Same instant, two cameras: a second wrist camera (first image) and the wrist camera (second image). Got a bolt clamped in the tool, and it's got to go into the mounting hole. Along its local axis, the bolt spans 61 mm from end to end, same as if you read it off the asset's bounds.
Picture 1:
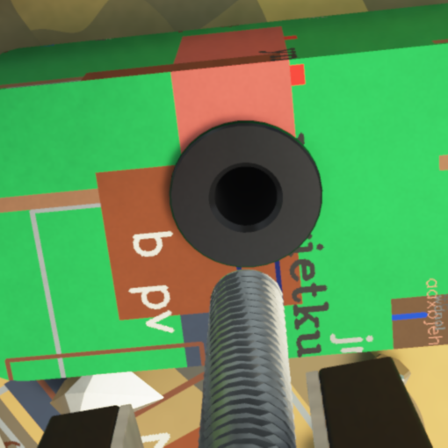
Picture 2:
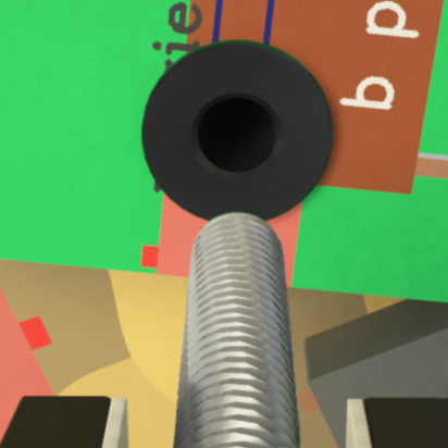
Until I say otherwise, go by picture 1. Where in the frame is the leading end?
[246, 301]
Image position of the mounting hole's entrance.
[245, 198]
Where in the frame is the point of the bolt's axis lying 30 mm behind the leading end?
[247, 425]
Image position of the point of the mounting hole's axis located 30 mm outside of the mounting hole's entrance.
[246, 267]
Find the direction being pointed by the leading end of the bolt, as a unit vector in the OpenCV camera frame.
[0.02, -0.35, 0.94]
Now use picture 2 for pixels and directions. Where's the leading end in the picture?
[237, 253]
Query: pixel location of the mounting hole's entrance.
[237, 137]
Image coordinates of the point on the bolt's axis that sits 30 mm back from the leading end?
[237, 398]
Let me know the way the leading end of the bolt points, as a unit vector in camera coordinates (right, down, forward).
[0.02, -0.35, 0.94]
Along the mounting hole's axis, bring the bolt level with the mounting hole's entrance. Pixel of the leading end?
[237, 136]
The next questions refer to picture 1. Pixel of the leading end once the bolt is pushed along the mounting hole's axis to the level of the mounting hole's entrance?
[245, 199]
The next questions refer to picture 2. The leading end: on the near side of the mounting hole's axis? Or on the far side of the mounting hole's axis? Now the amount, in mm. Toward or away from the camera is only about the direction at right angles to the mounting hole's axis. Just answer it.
0 mm
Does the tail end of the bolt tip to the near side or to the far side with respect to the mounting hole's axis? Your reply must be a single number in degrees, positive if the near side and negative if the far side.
0
